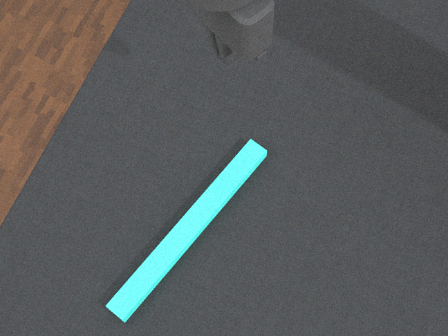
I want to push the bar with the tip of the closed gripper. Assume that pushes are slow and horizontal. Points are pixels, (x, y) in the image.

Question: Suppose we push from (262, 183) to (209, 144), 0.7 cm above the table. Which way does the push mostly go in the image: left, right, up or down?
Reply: left

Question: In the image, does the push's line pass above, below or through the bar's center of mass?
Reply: Above it

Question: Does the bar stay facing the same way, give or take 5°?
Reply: No
